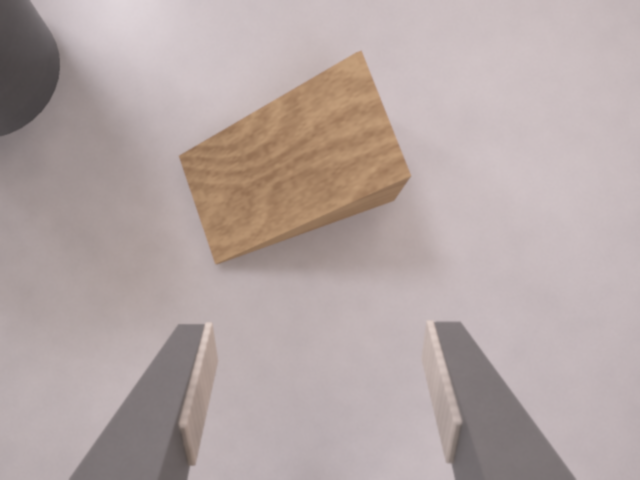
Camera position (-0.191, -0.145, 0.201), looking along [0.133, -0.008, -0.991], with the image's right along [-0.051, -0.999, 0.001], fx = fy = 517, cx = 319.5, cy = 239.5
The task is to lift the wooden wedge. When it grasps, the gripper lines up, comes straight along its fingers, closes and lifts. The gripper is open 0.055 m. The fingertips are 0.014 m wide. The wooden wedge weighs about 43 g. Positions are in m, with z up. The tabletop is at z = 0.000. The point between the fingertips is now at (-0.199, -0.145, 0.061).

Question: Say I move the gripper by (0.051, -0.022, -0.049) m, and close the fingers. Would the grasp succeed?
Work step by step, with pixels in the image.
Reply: Open fingertips: (298, 191) and (446, 190)
Their height above the table: 0.013 m
Way in: a finger hits the wooden wedge at (297, 226).
Answer: No.

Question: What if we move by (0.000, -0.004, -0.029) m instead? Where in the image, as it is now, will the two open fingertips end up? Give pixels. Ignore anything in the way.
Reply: (245, 335) and (417, 333)

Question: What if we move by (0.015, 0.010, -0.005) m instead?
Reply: (183, 287) and (380, 285)

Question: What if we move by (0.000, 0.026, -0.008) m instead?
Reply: (128, 344) and (325, 342)
